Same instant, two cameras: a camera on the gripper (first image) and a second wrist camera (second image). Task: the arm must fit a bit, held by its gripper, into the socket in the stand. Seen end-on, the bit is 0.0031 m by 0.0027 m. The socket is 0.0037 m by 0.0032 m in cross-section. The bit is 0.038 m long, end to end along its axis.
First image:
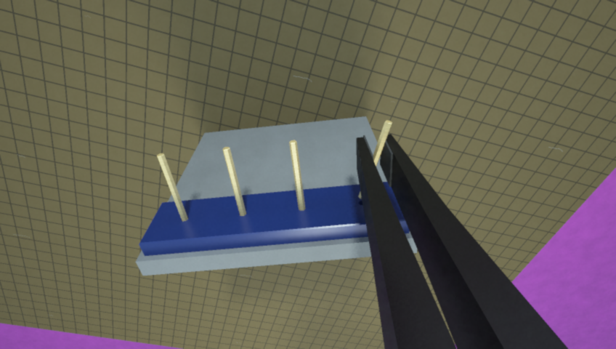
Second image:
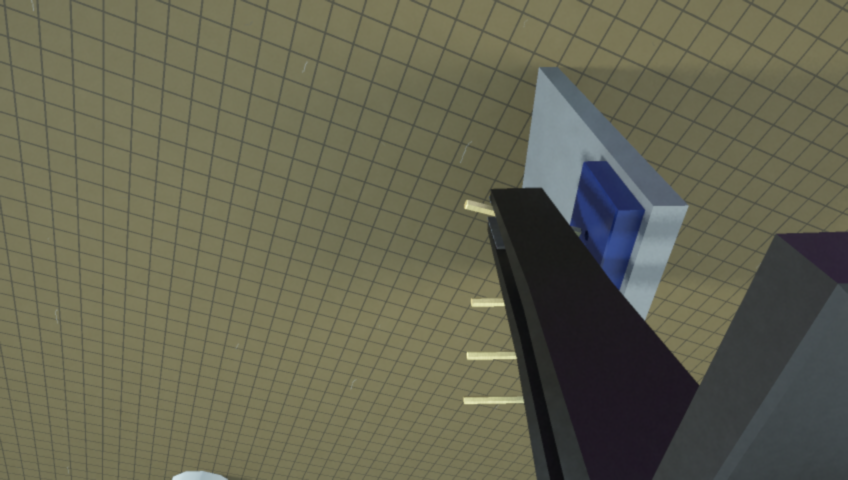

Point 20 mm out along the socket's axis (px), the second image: (521, 236)
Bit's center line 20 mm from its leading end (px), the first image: (375, 159)
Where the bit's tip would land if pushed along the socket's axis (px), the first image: (361, 200)
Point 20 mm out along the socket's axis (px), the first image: (361, 164)

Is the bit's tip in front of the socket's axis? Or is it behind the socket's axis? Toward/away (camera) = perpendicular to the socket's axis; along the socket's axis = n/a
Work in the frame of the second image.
Behind
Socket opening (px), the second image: (586, 235)
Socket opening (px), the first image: (361, 202)
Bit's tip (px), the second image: (579, 232)
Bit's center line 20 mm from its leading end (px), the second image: (520, 217)

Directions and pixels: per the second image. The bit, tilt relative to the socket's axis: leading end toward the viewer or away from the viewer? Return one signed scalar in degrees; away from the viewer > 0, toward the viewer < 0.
+10

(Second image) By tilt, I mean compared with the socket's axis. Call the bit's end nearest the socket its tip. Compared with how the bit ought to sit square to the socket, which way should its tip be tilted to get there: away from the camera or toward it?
Toward it
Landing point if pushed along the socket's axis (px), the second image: (585, 232)
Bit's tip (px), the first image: (361, 197)

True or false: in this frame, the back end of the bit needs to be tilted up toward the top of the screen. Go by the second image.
False

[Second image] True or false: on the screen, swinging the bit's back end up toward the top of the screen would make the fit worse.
True

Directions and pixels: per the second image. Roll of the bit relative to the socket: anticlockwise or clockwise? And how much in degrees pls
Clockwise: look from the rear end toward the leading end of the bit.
Can't tell exactly from this view: somewhere between 15° clockwise and 26° anticlockwise. A closer look or another angle would help.
